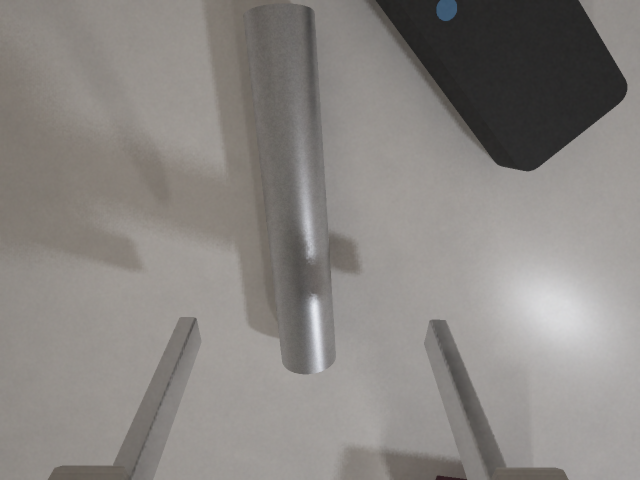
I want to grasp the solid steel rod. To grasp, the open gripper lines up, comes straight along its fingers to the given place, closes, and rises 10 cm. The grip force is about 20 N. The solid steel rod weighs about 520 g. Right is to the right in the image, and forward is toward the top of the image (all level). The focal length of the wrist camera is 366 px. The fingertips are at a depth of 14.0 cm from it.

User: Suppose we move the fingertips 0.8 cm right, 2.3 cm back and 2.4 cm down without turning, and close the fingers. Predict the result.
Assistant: It swings in the fingers, since they grip too far from its center of mass.

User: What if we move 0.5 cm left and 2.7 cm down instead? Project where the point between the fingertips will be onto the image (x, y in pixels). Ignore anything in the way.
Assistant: (302, 299)
